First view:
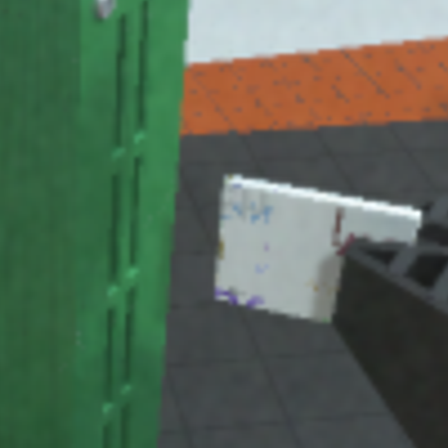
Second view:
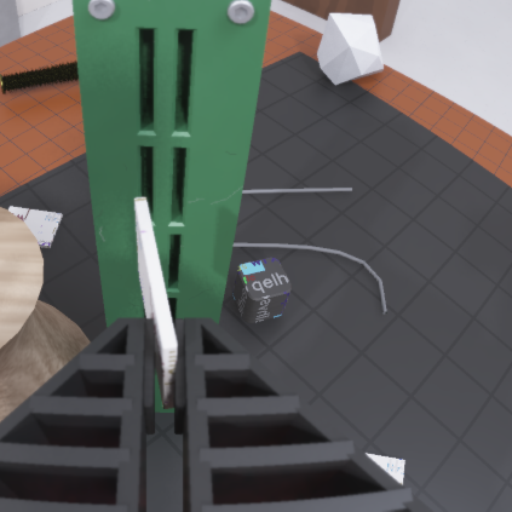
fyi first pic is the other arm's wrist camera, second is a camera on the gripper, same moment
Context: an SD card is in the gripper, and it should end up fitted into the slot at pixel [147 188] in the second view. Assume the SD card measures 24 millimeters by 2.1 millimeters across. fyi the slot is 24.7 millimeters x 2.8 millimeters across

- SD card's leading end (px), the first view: (220, 238)
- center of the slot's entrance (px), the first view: (116, 233)
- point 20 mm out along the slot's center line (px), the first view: (213, 267)
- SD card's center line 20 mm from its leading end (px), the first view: (335, 261)
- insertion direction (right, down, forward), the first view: [-0.82, -0.34, 0.45]
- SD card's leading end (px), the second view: (141, 239)
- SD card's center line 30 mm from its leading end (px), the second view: (167, 371)
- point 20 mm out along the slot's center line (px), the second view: (142, 255)
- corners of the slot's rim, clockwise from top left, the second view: (140, 148), (153, 148), (152, 223), (141, 223)
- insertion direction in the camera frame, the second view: [0.03, -0.74, 0.67]
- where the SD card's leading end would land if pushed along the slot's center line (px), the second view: (147, 169)
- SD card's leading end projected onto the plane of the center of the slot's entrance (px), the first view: (117, 204)

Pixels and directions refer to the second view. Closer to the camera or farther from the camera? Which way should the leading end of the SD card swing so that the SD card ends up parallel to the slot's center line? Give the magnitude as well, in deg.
closer, 1.4°

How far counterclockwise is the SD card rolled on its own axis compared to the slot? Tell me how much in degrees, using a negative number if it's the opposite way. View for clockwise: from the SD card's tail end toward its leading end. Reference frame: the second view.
1.0

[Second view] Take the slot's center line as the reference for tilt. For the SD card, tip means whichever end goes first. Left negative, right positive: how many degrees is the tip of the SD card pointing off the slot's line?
-11.2°

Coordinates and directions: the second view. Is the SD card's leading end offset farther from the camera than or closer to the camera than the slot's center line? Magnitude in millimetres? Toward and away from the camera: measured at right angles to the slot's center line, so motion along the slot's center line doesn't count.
closer, 6.2 mm

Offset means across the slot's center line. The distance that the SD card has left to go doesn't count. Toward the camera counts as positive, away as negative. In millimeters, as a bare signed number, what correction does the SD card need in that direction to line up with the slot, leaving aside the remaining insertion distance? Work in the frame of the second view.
-6.2

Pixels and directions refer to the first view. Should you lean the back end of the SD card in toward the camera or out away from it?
toward

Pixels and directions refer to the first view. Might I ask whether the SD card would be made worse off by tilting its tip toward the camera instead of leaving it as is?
Yes
